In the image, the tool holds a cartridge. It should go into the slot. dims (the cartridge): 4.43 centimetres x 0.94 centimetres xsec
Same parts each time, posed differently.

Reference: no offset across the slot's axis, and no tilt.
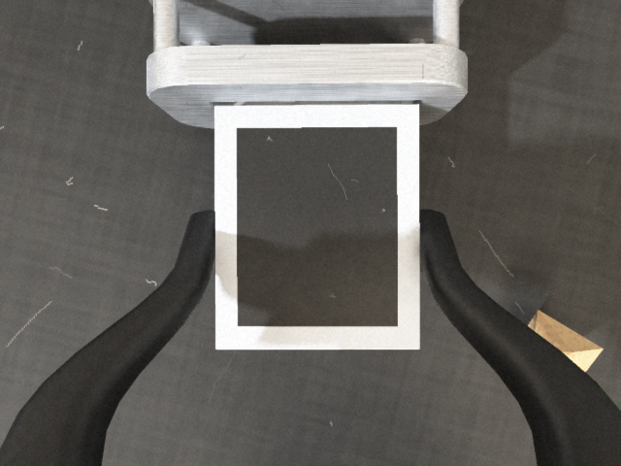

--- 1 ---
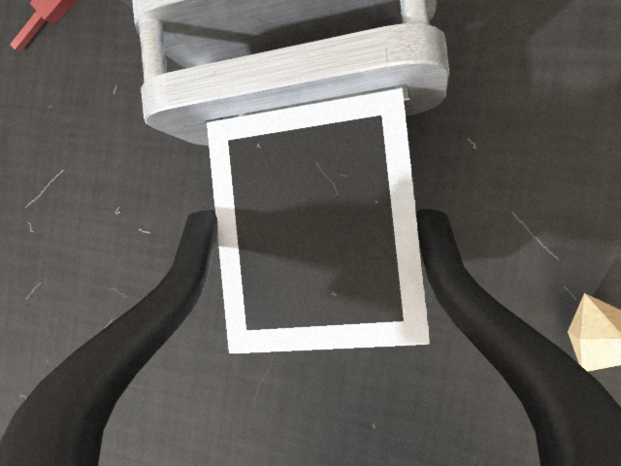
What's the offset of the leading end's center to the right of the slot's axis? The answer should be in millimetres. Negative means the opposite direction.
0
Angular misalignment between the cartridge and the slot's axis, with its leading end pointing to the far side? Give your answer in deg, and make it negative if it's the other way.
0
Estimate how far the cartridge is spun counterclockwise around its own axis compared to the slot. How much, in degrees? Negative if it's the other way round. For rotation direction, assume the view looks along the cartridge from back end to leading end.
0
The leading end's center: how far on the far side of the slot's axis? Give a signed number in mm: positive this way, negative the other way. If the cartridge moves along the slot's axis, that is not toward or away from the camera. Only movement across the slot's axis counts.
0
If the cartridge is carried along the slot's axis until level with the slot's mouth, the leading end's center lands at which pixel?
(304, 109)
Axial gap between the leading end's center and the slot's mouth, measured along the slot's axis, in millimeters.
0 mm

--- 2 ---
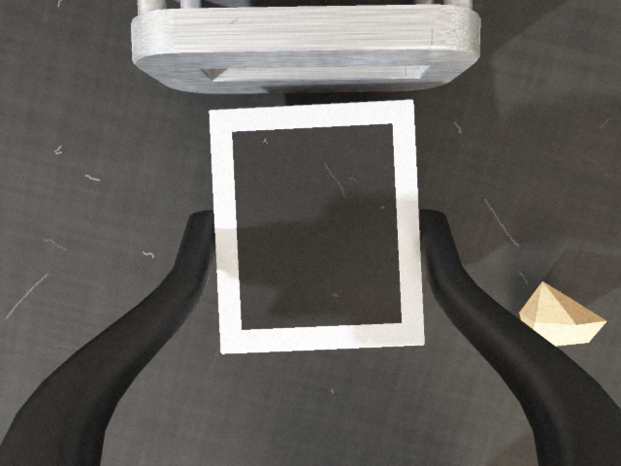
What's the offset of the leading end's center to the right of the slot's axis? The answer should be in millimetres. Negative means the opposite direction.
-1
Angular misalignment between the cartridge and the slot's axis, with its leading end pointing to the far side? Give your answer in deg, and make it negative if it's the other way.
6
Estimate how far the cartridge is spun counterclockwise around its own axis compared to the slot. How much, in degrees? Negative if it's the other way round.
0
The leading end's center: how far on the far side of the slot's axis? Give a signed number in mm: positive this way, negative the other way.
6
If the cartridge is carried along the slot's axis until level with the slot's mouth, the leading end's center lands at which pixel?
(310, 80)
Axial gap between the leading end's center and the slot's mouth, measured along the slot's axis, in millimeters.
6 mm

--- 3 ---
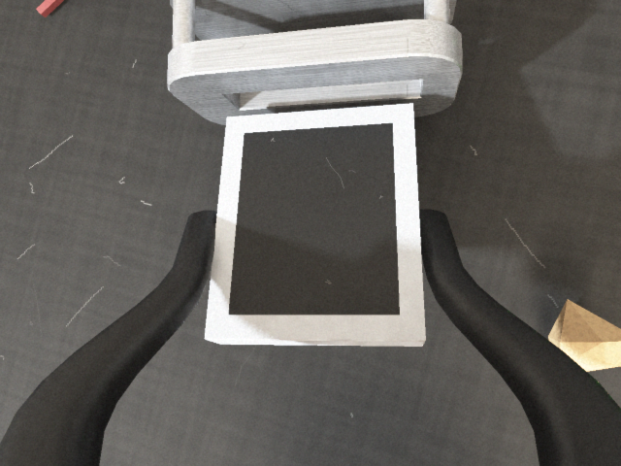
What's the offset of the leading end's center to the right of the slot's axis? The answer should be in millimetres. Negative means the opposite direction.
-1
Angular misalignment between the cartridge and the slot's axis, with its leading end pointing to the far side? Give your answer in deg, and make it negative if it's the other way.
15
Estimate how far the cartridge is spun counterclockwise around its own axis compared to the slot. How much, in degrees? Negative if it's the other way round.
-2
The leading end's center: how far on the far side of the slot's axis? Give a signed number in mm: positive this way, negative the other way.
2
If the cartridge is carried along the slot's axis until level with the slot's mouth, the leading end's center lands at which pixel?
(319, 99)
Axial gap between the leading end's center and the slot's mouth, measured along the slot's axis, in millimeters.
5 mm

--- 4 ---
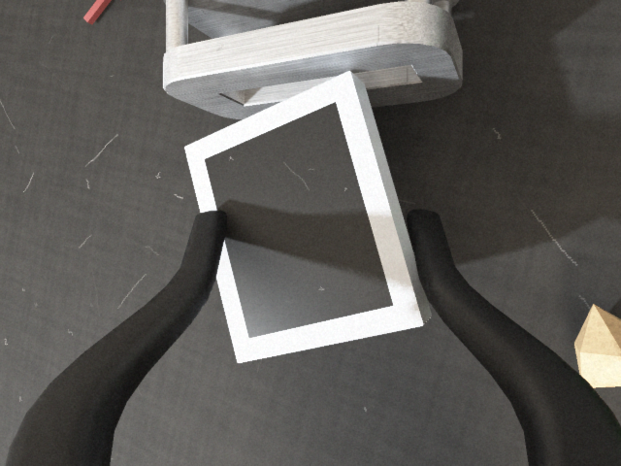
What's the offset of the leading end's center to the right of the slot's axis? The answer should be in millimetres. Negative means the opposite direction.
-11
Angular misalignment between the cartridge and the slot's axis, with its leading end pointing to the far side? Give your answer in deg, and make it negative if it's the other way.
6
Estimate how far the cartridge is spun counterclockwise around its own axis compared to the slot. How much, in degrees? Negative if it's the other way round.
1
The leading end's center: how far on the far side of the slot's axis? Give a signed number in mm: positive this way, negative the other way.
1
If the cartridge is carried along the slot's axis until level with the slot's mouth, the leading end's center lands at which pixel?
(270, 88)
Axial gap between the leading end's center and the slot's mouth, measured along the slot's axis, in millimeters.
6 mm

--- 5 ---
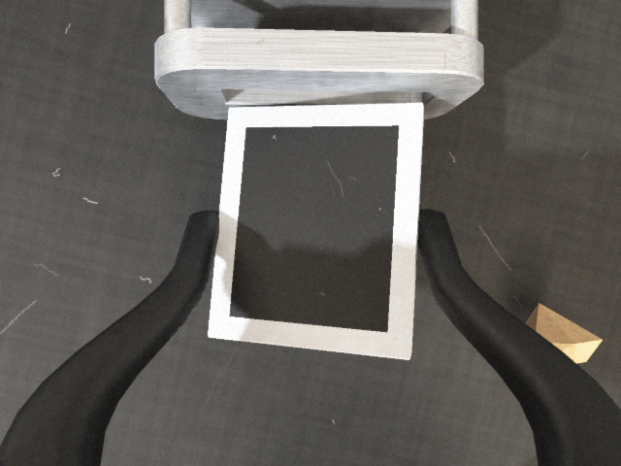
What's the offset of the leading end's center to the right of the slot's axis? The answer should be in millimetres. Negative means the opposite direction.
-1
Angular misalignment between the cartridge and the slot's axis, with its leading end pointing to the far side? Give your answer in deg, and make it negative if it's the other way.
6
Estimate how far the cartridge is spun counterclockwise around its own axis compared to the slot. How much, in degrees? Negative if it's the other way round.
18
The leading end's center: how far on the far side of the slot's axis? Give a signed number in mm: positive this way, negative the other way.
5
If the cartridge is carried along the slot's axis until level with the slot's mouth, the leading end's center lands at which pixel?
(325, 104)
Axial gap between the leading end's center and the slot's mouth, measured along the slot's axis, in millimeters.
2 mm

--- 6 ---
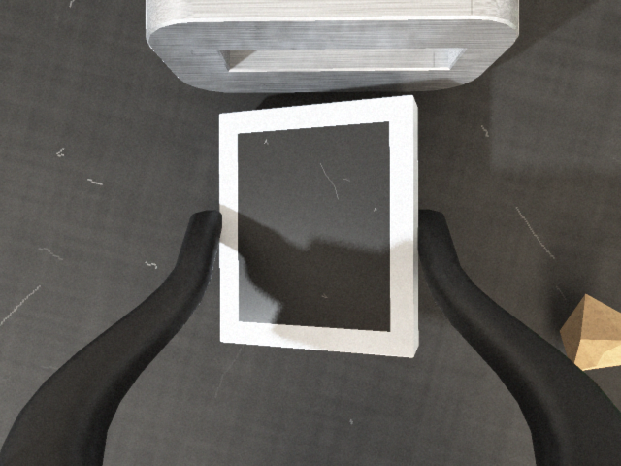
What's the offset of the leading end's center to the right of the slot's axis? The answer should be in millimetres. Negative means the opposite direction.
-5
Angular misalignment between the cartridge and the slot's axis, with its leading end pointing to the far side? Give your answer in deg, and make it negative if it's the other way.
0
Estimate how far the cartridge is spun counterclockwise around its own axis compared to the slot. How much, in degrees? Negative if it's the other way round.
18
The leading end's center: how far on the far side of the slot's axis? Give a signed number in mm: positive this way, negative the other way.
13
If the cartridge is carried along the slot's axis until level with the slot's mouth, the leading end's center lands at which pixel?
(315, 82)
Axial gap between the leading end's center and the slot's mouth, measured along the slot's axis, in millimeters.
6 mm

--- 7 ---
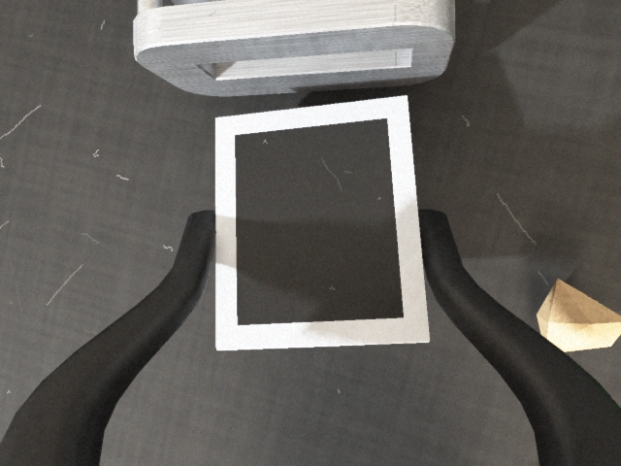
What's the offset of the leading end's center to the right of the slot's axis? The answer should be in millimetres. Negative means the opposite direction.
1
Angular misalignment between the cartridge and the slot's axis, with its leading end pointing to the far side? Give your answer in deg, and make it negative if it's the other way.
13
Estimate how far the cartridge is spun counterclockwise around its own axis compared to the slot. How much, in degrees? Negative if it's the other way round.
-2
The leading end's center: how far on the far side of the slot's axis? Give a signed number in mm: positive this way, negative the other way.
7
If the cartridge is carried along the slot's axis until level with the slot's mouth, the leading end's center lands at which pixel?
(311, 75)
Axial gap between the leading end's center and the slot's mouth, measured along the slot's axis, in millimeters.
9 mm
